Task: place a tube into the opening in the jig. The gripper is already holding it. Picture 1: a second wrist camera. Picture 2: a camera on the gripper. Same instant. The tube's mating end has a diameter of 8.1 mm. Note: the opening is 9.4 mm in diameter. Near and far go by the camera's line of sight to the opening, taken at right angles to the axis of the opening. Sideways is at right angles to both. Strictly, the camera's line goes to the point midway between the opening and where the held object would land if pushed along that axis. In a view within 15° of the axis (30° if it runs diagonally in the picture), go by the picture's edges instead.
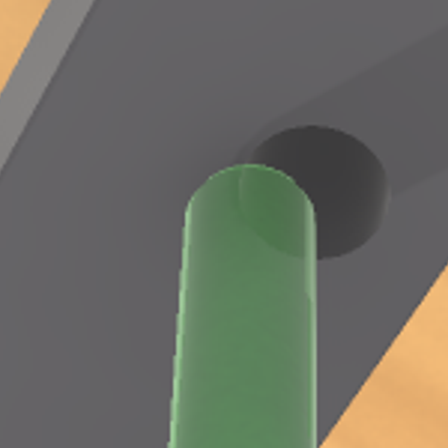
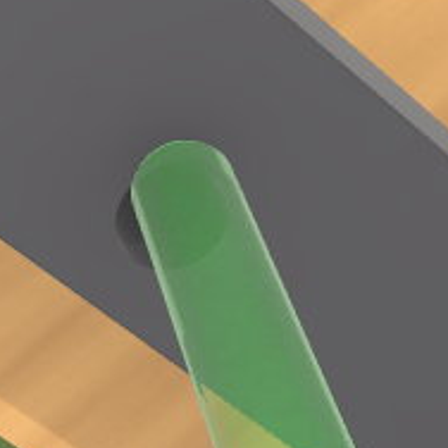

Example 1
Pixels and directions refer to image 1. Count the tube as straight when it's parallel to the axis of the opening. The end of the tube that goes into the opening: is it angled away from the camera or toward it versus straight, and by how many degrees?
Toward the camera, 3°
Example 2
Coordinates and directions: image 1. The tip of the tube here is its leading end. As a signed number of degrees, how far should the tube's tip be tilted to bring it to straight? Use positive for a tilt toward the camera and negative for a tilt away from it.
-3°
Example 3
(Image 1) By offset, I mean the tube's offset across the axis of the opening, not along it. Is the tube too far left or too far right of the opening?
left
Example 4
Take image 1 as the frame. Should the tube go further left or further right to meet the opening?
right
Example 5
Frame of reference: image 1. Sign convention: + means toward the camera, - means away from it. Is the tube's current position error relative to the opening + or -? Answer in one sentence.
The error is -.
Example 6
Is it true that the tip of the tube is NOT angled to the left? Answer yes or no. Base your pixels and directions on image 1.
no
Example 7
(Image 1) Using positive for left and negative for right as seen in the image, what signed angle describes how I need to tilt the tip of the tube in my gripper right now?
-5°
